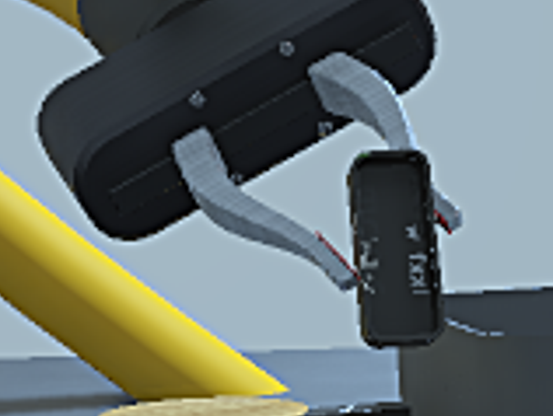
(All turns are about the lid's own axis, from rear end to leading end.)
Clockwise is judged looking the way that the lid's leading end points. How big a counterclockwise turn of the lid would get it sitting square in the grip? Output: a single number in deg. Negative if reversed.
-27
